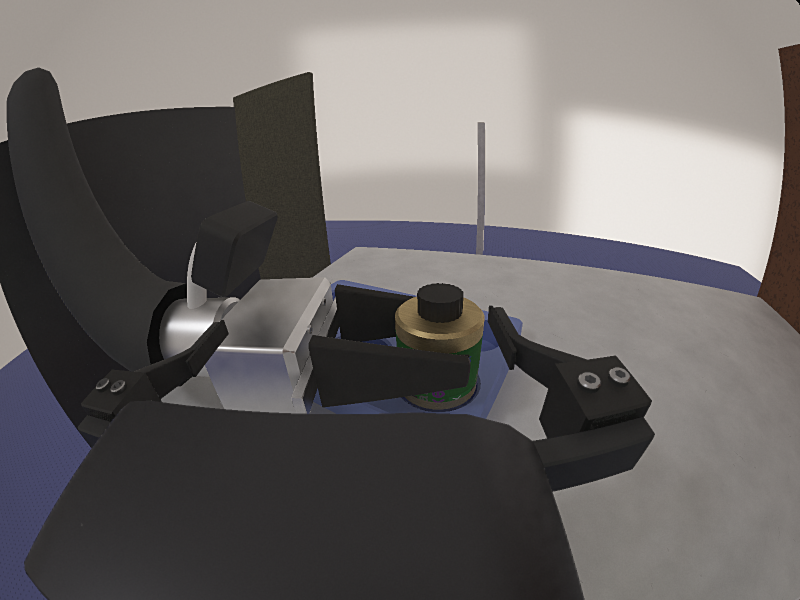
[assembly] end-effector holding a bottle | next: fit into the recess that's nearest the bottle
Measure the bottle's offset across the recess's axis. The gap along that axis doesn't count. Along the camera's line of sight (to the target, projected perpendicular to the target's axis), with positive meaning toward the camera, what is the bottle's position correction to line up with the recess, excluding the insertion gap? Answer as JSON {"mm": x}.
{"mm": -3.2}
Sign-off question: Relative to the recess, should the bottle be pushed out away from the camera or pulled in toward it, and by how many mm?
Out away from the camera, 3.2 mm
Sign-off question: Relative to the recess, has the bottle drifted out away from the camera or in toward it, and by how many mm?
In toward the camera, 3.2 mm
